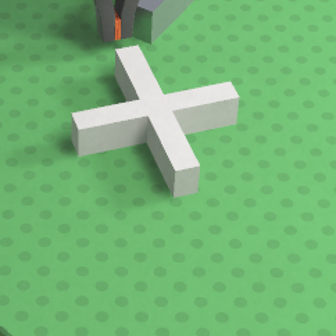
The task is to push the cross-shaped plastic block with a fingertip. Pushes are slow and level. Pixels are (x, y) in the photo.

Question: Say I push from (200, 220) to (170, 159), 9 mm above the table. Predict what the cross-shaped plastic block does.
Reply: It slides along with almost no turn.
